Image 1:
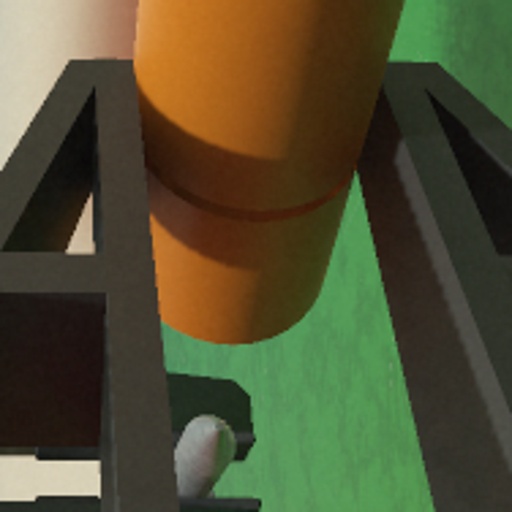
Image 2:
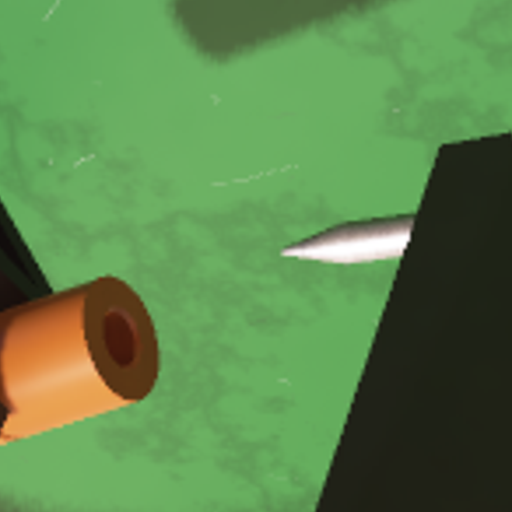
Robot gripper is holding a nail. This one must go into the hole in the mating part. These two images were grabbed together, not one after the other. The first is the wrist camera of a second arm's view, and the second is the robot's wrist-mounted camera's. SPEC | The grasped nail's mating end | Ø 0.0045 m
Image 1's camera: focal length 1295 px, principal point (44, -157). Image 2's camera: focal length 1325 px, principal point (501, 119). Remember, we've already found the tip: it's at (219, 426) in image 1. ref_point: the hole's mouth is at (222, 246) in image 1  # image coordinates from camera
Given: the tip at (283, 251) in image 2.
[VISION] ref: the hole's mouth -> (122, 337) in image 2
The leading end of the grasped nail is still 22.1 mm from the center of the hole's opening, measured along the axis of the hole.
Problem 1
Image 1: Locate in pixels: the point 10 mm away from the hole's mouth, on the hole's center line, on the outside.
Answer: (209, 316)
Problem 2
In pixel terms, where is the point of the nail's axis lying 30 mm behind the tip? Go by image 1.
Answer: (181, 491)
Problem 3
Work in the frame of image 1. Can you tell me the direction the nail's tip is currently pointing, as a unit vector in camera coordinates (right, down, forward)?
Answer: [0.02, -0.58, -0.81]
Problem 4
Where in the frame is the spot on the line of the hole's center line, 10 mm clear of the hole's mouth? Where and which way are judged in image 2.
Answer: (198, 312)
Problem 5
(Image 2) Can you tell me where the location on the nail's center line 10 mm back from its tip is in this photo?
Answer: (372, 239)
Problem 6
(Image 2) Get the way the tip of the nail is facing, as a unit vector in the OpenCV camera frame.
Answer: [-0.98, 0.15, 0.13]
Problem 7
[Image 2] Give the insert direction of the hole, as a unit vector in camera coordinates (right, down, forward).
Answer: [-0.92, 0.32, 0.23]
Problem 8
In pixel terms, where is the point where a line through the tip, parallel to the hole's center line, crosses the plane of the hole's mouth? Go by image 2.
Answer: (110, 310)
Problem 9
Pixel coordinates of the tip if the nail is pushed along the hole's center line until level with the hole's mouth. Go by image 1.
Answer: (249, 286)
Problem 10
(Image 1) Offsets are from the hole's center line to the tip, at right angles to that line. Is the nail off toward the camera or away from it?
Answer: toward
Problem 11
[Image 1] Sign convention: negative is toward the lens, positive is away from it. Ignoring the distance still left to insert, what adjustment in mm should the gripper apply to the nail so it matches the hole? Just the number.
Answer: 2.5
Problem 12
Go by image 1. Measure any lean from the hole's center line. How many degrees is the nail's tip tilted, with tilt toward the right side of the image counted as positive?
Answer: 4.1°
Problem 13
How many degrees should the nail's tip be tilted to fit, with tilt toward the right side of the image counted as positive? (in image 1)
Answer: -4.1°
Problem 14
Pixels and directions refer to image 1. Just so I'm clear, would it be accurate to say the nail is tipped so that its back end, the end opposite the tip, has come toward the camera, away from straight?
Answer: No
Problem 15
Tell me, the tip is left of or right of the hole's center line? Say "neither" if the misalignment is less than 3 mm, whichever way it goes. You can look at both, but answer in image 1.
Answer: neither
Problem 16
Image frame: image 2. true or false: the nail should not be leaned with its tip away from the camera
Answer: false
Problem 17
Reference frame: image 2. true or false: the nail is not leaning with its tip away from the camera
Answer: true
